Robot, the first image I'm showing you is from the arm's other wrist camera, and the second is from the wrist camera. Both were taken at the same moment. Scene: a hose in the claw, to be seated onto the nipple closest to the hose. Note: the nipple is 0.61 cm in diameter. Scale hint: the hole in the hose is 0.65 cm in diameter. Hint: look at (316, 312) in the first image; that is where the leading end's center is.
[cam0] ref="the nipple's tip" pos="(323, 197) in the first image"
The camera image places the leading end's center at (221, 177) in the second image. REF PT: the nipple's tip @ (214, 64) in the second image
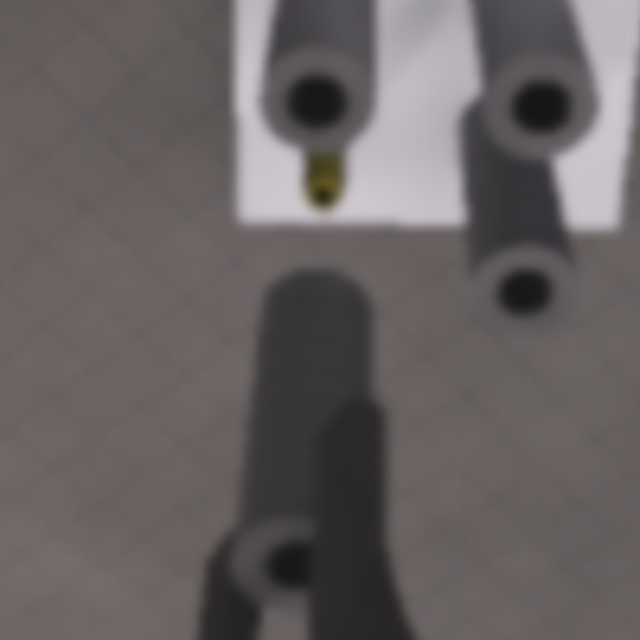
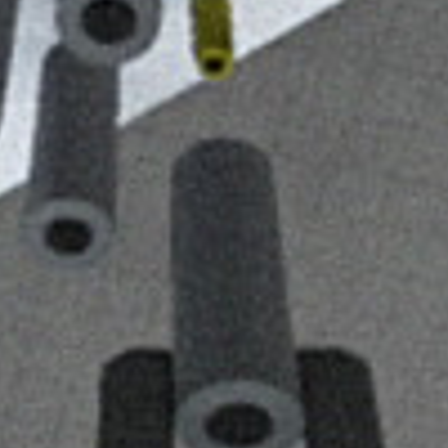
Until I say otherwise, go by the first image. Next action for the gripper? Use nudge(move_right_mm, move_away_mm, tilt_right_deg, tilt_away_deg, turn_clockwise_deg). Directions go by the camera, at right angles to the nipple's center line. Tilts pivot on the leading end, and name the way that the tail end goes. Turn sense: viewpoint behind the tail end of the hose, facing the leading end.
nudge(-0.1, 0.1, 0, 0, 0)
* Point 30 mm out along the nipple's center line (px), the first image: (312, 348)
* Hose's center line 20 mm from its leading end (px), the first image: (309, 435)
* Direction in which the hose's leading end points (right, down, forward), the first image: [0.00, -0.55, 0.83]
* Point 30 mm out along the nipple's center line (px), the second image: (224, 212)
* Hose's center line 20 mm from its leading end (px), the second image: (229, 296)
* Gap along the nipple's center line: 24 mm
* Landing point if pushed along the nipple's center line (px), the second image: (213, 64)
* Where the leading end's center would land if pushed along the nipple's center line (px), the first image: (324, 196)
